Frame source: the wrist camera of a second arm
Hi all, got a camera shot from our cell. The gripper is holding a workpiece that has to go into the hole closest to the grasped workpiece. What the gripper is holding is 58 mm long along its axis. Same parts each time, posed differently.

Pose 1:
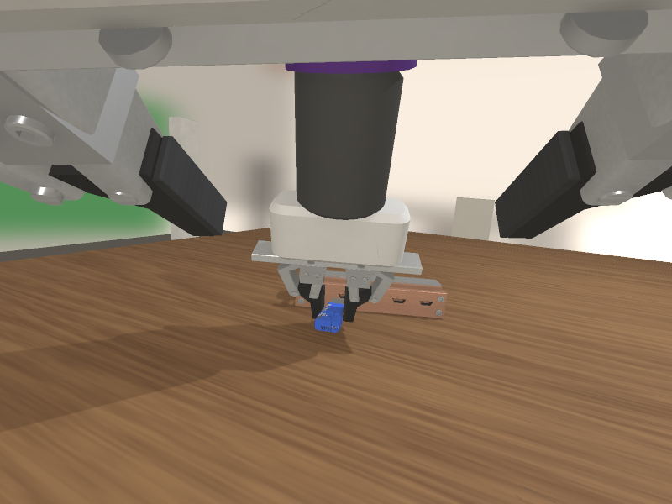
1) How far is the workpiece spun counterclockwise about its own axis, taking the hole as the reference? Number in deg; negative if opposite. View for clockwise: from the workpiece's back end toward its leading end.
0
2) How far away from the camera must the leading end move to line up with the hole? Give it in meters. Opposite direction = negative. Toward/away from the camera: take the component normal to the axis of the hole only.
-0.0004
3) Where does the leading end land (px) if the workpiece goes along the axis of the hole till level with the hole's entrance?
(339, 296)

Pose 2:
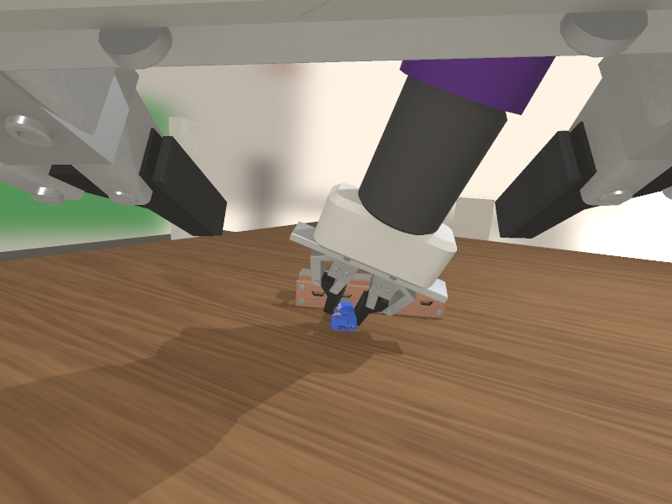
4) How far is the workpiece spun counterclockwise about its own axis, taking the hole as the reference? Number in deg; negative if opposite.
0
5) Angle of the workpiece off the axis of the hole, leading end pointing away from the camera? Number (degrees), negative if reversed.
0
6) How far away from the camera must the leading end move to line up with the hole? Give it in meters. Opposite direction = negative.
0.0002
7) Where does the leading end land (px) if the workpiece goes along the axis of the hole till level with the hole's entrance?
(345, 296)

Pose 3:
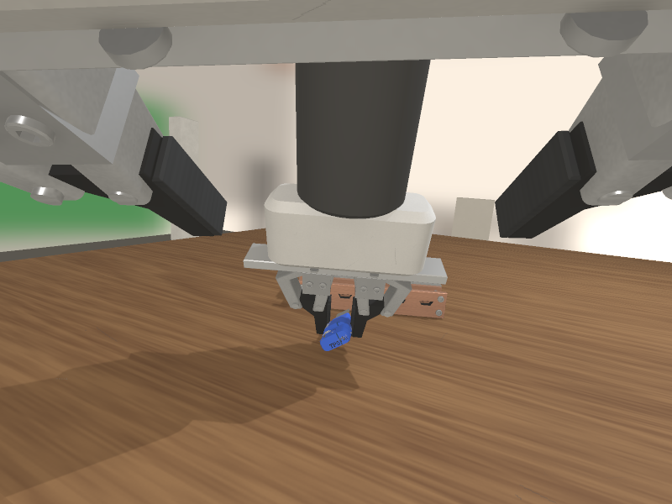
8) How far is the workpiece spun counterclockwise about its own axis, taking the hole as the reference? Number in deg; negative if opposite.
32
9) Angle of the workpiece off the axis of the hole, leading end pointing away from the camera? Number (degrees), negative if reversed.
4
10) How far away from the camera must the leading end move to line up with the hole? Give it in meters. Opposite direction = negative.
0.0016
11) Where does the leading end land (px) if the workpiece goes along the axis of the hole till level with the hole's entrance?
(345, 294)

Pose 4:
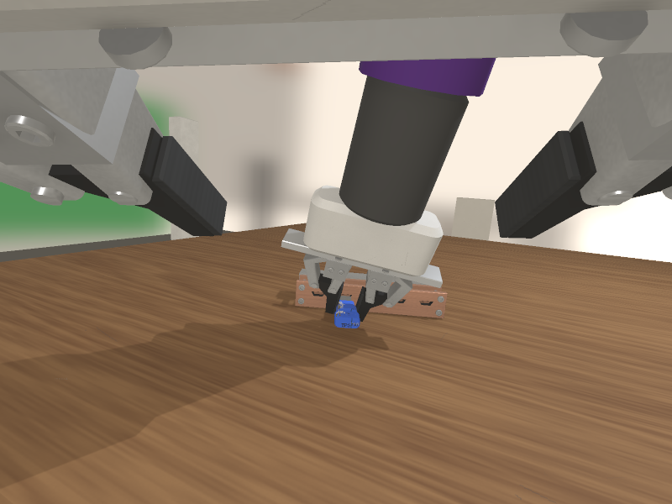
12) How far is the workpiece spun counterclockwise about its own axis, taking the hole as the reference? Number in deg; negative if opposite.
0
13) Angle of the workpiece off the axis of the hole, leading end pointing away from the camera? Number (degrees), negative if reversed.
0
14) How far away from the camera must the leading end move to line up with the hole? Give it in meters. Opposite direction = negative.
-0.0002
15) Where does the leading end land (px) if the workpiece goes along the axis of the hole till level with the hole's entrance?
(344, 296)

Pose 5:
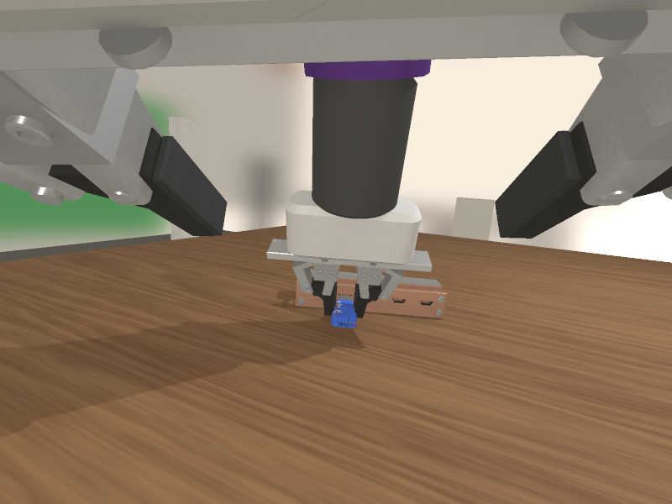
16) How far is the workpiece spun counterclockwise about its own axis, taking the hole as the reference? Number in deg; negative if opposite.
0
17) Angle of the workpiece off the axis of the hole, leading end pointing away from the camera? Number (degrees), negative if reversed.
0
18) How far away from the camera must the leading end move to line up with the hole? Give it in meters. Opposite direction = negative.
0.0000
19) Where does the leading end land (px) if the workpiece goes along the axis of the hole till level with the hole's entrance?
(345, 296)

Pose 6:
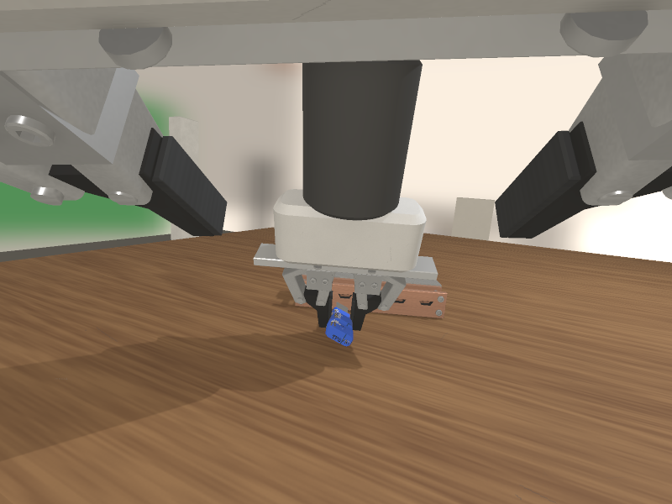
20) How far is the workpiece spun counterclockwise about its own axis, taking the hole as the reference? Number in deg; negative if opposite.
-25
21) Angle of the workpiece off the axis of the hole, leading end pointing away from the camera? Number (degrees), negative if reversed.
0
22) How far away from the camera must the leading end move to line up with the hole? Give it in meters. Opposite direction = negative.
0.0001
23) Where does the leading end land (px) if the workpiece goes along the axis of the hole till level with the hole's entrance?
(342, 296)
